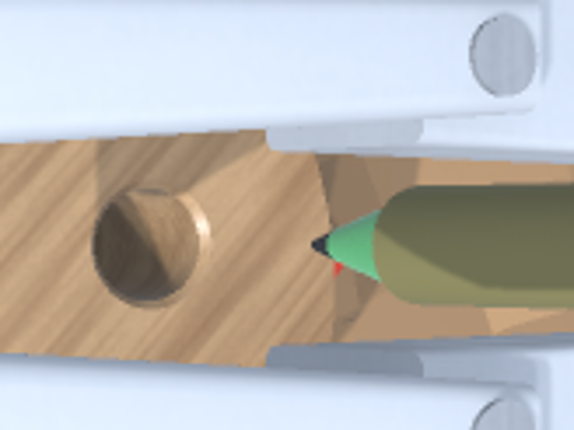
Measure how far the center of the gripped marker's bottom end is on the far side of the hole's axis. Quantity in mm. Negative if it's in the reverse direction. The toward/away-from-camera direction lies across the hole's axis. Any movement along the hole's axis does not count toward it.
+0.1

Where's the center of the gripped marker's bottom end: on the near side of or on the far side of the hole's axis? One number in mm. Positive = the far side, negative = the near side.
+0.1

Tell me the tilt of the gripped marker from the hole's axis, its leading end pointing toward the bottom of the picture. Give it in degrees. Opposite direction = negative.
0

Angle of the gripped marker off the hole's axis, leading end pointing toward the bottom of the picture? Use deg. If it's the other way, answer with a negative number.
0
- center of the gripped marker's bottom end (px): (316, 244)
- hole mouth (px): (152, 244)
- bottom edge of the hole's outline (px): (152, 301)
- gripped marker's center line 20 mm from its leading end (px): (438, 245)
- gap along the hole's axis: 30.6 mm
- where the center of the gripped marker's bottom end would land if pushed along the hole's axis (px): (153, 244)
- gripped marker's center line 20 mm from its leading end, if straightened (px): (437, 244)
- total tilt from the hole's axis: 0°
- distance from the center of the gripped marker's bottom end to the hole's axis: 0.1 mm
